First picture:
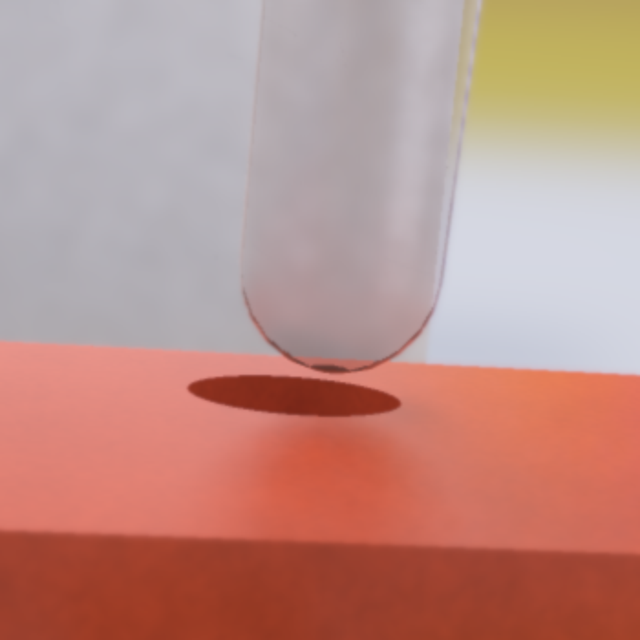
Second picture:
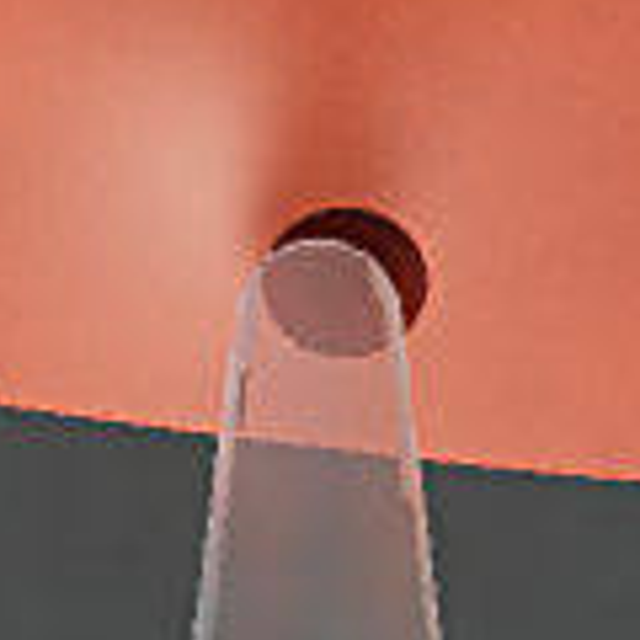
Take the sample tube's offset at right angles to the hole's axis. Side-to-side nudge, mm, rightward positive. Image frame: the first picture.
-2.8 mm
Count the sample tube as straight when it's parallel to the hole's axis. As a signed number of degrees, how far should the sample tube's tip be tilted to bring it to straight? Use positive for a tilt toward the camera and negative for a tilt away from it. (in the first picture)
+3°
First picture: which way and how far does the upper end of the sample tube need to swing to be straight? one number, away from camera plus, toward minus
+3°
